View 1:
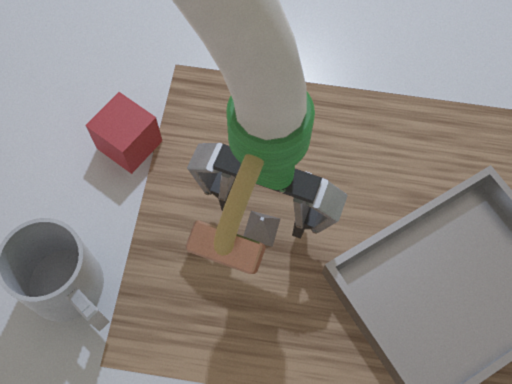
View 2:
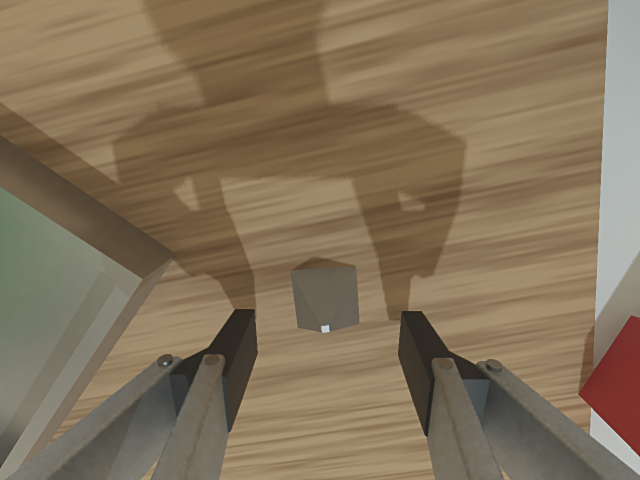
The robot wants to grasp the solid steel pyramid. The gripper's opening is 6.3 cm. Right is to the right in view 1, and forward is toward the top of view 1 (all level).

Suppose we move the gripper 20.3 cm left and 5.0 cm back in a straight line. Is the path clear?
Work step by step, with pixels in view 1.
Path of the gripper's tip: (264, 214) to (45, 263)
Height above the table: 1.4 cm to 1.4 cm
After 2.8 cm, a finger hits the solid steel pyramid at (267, 232).
Answer: No
